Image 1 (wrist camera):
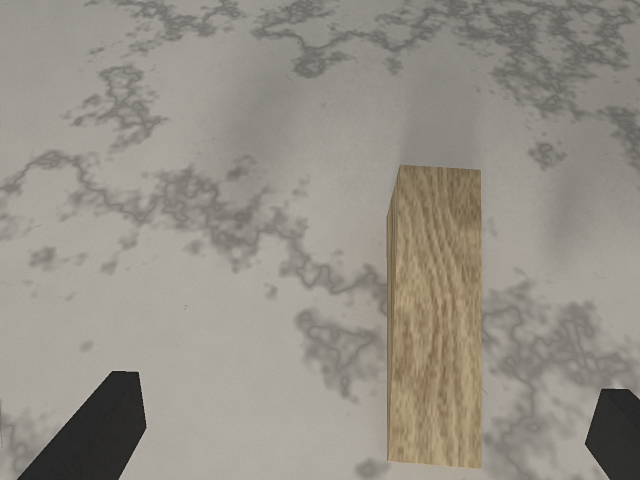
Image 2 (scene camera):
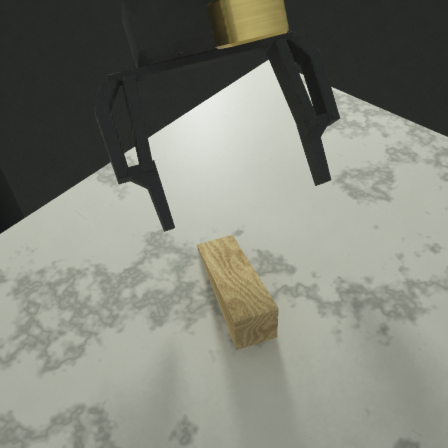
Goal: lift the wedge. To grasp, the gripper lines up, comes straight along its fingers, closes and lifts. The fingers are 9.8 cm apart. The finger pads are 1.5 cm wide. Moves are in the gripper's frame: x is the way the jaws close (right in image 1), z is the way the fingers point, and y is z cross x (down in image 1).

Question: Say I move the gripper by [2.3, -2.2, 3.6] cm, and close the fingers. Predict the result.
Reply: The fingers miss it, and close on air.

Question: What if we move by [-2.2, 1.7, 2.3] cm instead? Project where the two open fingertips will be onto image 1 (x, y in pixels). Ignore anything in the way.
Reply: [106, 391] and [452, 404]

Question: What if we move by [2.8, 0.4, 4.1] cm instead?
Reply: [288, 324] and [604, 335]
